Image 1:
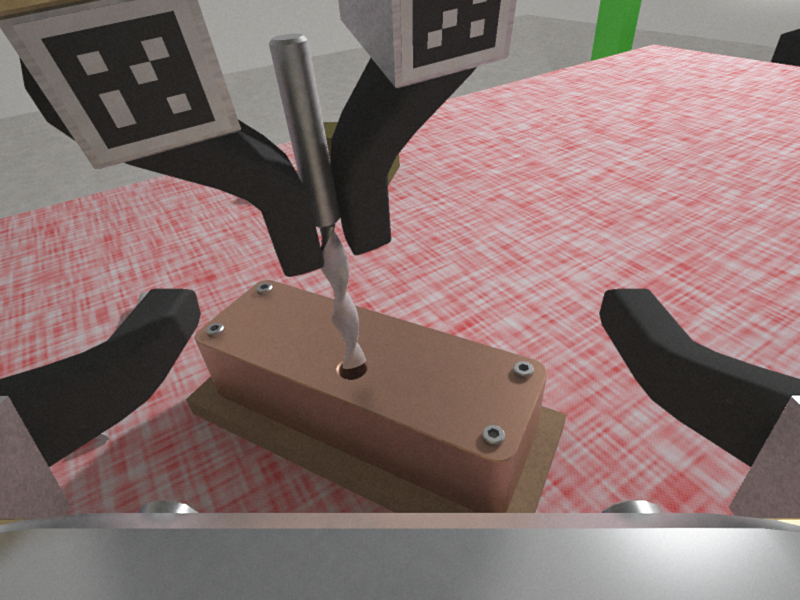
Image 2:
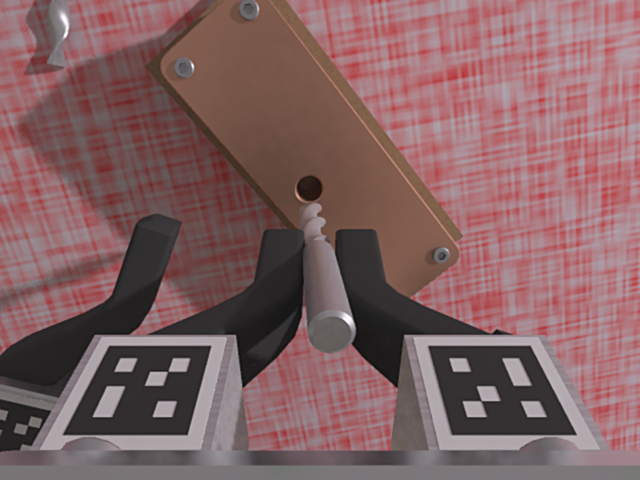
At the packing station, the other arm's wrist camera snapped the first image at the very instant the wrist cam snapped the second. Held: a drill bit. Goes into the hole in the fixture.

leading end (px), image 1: [354, 363]
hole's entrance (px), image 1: [352, 368]
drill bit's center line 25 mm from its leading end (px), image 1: [337, 279]
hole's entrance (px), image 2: [309, 189]
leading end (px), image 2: [310, 209]
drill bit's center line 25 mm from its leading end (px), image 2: [314, 234]
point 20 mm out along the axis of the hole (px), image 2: [314, 205]
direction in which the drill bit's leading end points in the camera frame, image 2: [-0.06, -0.28, 0.96]
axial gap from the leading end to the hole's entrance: 5.7 mm
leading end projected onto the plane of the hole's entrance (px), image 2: [309, 204]
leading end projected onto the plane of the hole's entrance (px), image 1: [357, 379]

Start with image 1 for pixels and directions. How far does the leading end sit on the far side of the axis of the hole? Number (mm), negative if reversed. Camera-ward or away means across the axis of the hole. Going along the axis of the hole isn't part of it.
-4.2

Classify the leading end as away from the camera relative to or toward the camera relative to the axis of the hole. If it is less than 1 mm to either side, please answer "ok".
toward

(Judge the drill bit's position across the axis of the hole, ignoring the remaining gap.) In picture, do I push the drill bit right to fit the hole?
No

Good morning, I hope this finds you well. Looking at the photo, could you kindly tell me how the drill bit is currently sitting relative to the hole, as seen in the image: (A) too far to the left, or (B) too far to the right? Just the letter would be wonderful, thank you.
B

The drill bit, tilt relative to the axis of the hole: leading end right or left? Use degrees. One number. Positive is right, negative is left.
1.2

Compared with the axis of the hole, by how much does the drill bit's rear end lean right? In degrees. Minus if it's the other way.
-1.2
